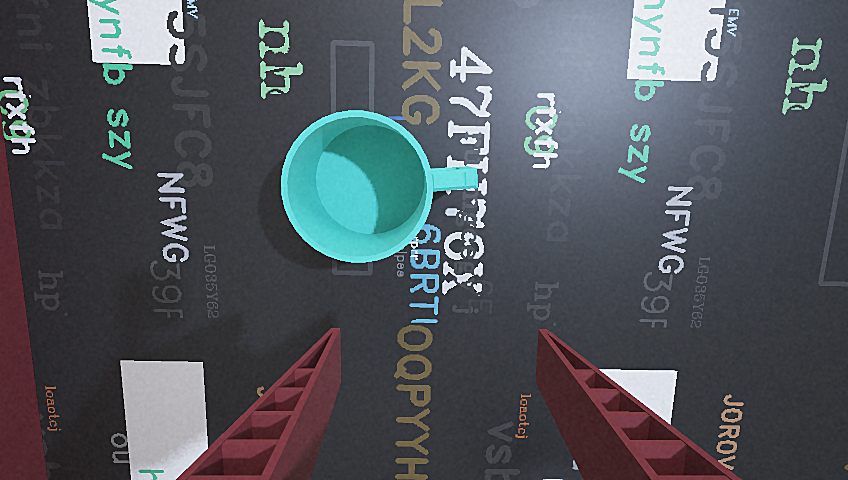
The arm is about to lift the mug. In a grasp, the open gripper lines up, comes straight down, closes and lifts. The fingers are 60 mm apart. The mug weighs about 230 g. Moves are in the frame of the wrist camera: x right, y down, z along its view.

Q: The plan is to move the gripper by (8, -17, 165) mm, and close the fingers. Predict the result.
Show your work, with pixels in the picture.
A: Open fingertips: (397, 267) and (489, 268)
Their height above the table: 58 mm
Way in: clear.
Between the pads: nothing. They close 7 mm to the side of it.
Answer: The fingers miss it, and close on air.

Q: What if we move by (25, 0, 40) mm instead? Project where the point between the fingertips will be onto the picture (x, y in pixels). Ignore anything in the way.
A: (499, 330)

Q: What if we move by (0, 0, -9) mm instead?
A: (440, 362)
